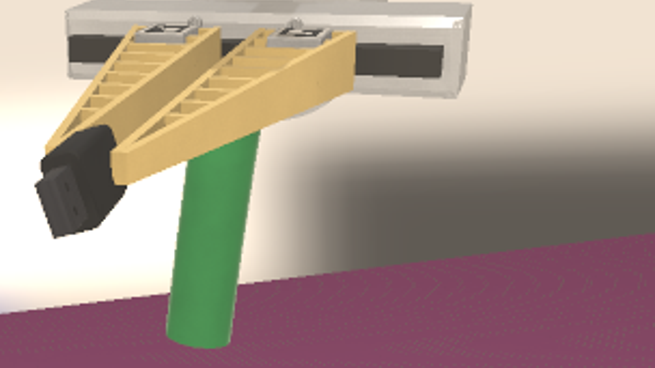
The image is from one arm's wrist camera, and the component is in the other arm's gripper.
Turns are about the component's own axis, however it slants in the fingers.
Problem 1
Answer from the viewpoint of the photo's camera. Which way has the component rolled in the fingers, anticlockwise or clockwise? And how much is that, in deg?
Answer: 18° anticlockwise
